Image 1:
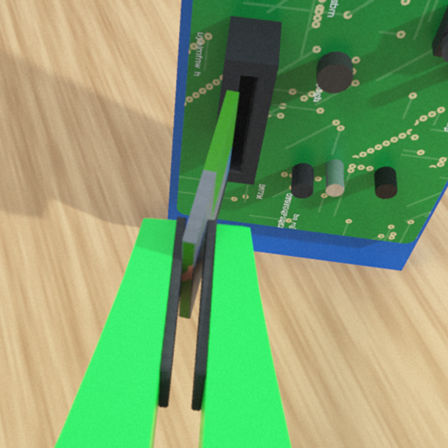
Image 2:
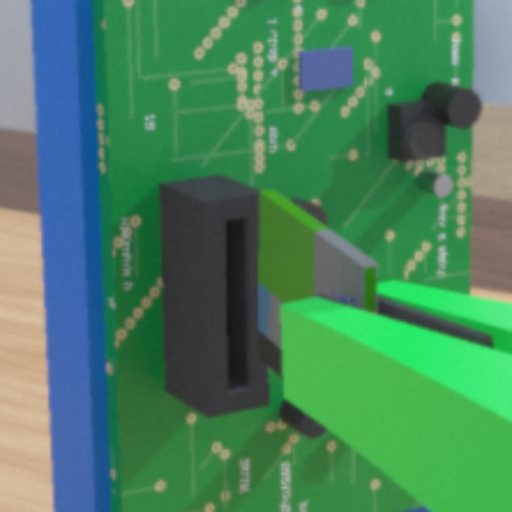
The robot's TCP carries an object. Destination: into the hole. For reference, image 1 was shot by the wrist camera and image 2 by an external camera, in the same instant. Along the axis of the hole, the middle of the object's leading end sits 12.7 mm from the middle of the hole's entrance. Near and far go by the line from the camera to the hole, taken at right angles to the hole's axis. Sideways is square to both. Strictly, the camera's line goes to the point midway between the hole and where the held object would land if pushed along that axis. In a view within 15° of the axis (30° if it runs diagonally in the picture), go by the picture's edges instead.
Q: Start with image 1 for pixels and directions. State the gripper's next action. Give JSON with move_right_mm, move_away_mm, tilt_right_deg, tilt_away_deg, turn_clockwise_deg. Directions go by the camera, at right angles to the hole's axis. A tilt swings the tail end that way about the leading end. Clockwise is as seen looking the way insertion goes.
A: {"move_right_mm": 2.3, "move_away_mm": 8.2, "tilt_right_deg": 7, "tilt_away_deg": -4, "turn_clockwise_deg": 1}
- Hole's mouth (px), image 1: [240, 127]
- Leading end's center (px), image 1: [227, 139]
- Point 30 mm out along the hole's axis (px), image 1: [228, 241]
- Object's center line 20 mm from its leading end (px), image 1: [203, 225]
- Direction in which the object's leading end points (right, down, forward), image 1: [0.25, -0.83, 0.50]
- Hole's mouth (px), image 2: [237, 306]
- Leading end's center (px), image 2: [265, 274]
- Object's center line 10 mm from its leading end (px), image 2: [295, 298]
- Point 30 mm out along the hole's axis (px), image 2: [348, 361]
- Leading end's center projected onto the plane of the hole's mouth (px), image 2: [220, 253]
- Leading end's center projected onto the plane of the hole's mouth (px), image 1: [232, 94]
